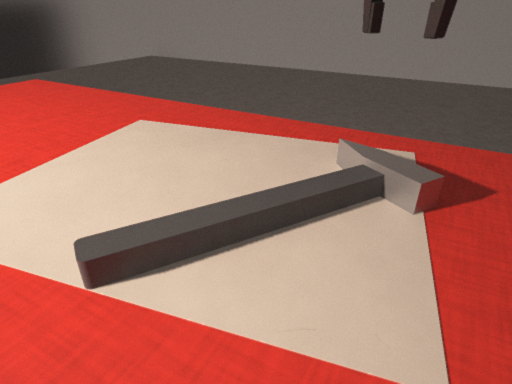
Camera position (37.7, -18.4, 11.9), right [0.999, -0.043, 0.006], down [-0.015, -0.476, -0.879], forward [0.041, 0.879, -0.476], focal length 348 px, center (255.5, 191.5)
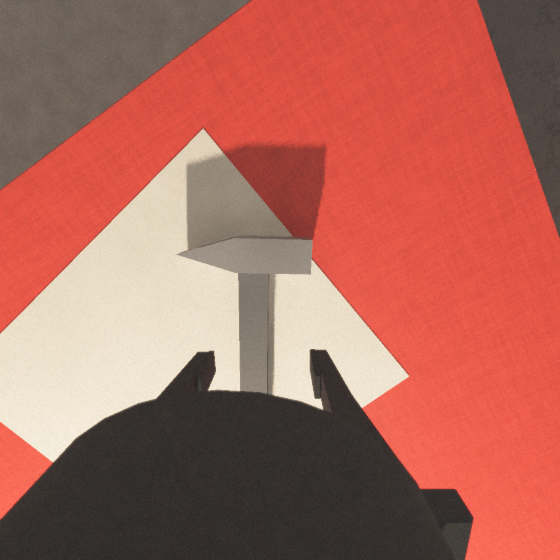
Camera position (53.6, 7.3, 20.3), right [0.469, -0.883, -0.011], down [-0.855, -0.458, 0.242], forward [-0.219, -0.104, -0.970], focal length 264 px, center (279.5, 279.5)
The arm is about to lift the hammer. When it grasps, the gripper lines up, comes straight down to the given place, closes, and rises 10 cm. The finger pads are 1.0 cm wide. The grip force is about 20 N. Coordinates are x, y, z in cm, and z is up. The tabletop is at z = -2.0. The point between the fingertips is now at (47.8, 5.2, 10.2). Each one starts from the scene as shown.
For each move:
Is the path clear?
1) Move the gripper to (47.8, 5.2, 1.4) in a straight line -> Yes
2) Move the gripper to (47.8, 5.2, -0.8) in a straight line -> No
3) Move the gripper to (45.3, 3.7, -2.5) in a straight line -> No
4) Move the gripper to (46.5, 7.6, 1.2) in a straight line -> Yes
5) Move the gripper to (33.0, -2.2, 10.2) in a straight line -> Yes
